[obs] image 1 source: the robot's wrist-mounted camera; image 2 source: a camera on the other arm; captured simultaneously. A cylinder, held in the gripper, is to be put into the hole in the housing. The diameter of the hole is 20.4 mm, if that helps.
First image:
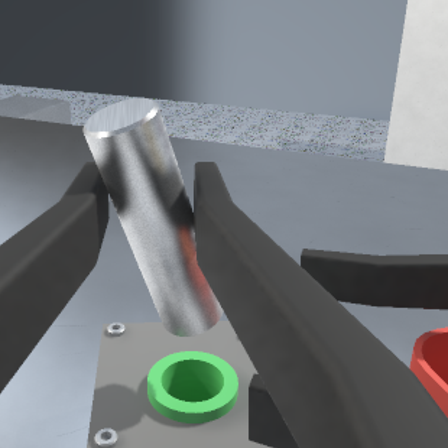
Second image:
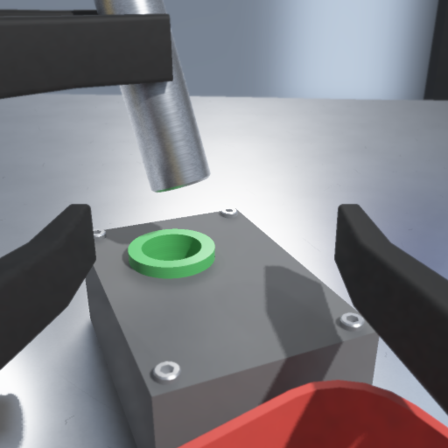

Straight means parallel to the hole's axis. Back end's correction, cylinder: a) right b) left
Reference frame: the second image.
a
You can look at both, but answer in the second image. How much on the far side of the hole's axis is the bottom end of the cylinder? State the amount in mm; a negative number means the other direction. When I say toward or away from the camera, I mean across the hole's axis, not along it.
+1
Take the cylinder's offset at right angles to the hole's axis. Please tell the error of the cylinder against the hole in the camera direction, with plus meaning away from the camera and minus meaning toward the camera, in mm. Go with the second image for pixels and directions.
+1 mm
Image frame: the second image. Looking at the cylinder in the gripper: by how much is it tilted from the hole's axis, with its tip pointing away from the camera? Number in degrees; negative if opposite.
-14
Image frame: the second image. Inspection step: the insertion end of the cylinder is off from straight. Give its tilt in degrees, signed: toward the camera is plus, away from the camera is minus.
14°
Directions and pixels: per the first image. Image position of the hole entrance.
[192, 379]
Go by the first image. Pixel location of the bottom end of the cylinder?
[193, 314]
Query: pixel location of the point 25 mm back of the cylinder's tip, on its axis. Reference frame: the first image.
[171, 254]
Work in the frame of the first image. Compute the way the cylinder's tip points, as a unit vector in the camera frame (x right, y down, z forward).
[0.28, 0.82, 0.50]
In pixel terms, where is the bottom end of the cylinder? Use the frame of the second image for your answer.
[181, 184]
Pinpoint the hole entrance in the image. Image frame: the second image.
[171, 246]
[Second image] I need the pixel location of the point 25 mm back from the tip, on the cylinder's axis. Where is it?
[159, 108]
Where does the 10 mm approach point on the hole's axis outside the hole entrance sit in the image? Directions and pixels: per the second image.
[170, 219]
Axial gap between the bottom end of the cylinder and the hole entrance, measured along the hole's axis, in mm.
22 mm
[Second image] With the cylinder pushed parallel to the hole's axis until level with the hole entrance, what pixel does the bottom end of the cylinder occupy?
[184, 244]
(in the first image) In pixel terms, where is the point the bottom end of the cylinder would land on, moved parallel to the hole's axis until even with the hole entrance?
[192, 370]
